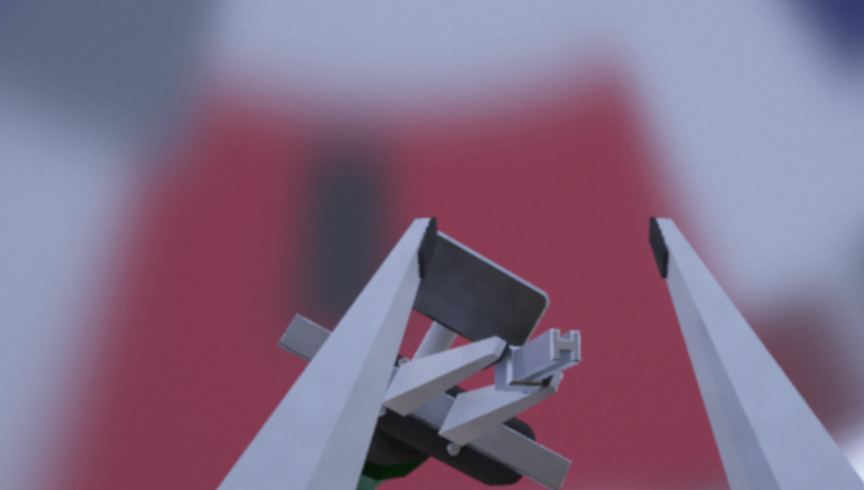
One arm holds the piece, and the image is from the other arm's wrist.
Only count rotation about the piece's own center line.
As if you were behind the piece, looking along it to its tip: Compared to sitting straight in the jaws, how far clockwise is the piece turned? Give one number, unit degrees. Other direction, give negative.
25
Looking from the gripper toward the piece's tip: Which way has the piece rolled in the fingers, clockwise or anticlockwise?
Clockwise
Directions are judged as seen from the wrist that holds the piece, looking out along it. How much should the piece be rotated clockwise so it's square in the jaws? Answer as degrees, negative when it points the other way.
-25
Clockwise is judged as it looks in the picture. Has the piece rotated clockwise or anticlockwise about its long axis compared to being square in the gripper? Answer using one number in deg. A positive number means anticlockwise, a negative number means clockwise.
25
